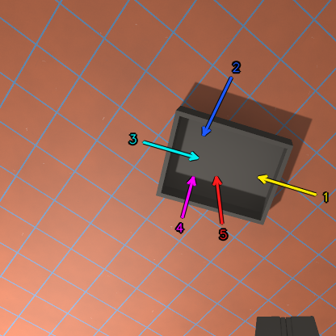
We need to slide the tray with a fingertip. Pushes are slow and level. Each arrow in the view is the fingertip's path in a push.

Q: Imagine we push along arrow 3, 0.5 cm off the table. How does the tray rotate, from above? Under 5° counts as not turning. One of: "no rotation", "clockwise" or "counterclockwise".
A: no rotation

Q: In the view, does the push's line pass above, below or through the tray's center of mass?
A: Through it

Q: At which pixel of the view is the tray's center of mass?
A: (223, 166)

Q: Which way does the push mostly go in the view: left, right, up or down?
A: right

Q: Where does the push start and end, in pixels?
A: From (143, 142) to (197, 157)
